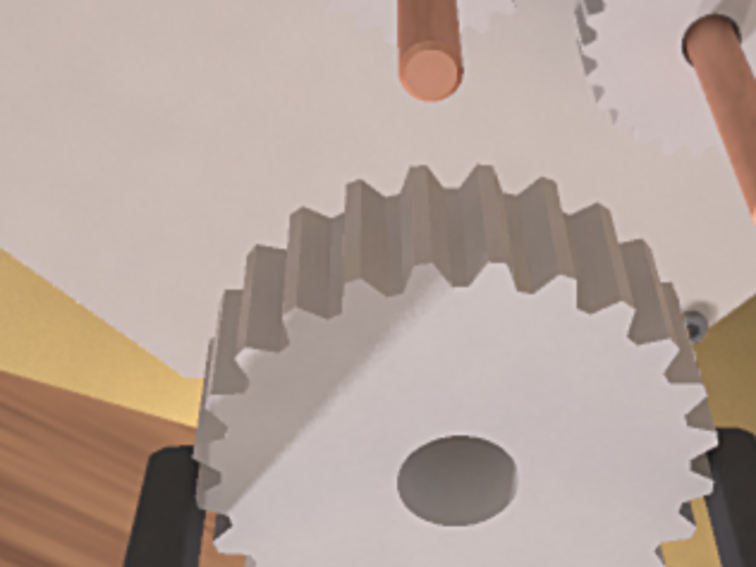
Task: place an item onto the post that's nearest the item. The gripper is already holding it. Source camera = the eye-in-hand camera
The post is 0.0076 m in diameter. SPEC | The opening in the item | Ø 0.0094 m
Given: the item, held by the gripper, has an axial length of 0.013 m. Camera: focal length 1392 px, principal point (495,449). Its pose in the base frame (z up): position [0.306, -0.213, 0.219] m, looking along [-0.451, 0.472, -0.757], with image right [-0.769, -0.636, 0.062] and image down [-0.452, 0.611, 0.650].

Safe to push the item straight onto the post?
No. Move the item 0.8 mm further from the camera. Then push it straight on.
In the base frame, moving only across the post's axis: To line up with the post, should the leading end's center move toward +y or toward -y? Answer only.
+y
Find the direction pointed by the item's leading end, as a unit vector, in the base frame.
[0.01, 0.00, -1.00]
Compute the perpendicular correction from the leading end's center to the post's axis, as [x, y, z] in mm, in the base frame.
[-0.5, 0.7, 0.0]
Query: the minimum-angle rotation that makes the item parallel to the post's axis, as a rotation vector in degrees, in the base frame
[0, 0, 0]
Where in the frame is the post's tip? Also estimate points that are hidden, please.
(431,74)
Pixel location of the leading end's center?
(450,376)
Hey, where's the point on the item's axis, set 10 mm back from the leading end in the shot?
(456,454)
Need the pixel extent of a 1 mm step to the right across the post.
8.7
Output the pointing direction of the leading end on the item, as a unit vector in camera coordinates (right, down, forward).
[-0.07, -0.65, 0.76]
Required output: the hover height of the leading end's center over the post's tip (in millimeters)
58.1 mm
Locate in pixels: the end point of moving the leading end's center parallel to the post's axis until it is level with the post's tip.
(431,67)
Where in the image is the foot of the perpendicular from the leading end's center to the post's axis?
(450,383)
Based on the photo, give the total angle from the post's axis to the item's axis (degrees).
0°
